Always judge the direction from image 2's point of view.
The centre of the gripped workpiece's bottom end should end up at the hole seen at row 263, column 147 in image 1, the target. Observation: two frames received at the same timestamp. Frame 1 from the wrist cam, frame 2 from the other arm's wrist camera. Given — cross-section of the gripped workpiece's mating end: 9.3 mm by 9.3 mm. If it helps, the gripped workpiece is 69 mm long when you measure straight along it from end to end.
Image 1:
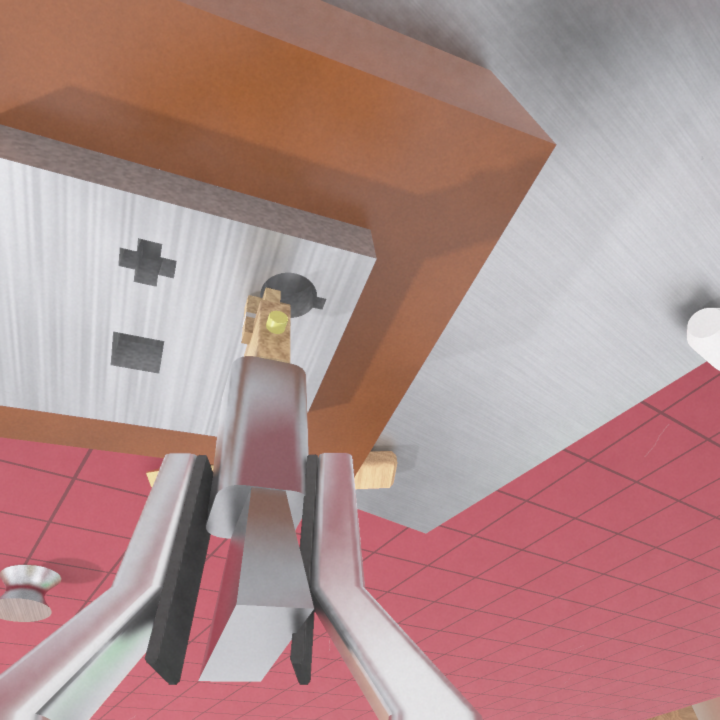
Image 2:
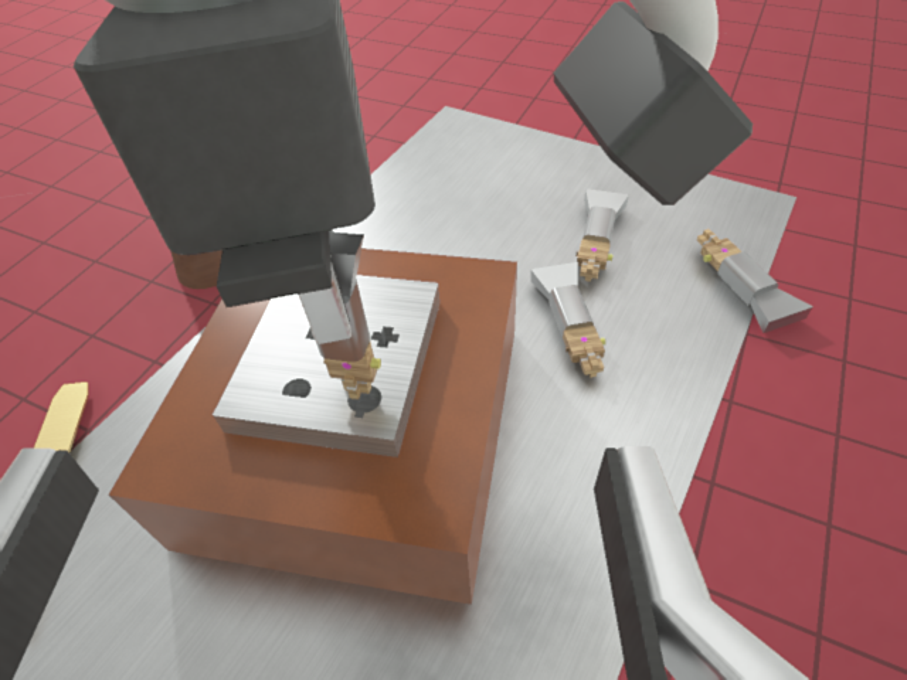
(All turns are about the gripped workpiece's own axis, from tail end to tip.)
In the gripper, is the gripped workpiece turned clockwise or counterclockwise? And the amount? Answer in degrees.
Clockwise, 21 degrees
